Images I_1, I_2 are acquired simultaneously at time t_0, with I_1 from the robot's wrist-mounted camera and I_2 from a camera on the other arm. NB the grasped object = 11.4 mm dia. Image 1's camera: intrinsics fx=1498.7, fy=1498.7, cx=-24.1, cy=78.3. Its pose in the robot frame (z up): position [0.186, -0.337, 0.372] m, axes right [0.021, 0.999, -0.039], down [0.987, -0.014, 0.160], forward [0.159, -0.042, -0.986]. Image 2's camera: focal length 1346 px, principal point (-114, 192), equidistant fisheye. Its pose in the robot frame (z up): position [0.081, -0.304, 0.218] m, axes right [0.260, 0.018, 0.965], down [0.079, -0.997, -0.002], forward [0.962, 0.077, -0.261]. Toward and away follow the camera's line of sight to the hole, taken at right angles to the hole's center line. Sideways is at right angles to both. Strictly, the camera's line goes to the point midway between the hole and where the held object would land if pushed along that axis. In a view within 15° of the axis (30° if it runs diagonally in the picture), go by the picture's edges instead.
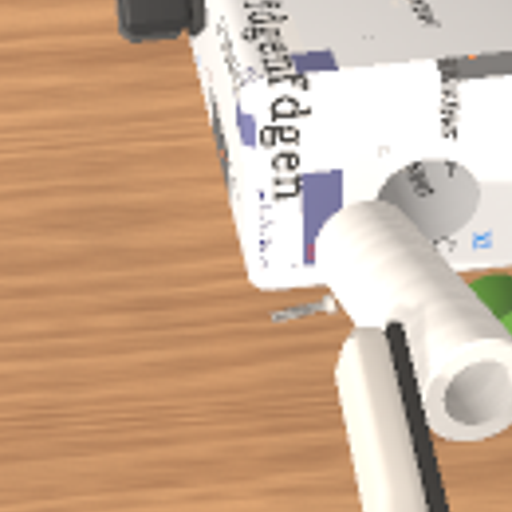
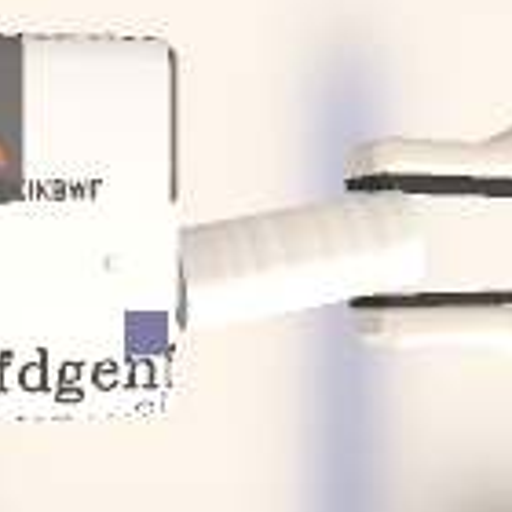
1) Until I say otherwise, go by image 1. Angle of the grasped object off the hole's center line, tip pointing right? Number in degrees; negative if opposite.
-11
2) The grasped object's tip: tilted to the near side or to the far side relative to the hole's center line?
far side
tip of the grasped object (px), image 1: (363, 246)
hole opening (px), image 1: (427, 201)
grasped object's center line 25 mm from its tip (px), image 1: (465, 374)
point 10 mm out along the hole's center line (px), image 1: (451, 256)
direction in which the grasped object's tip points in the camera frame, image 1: [-0.15, -0.39, 0.91]
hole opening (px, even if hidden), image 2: (128, 205)
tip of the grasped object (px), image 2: (174, 280)
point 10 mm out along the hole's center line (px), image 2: (213, 205)
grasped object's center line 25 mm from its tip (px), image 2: (381, 241)
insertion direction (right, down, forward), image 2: [-0.99, 0.00, -0.12]
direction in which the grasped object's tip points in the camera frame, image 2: [-0.99, 0.17, 0.00]
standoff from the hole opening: 5.7 mm
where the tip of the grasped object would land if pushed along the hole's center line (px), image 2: (125, 281)
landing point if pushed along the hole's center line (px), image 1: (352, 215)
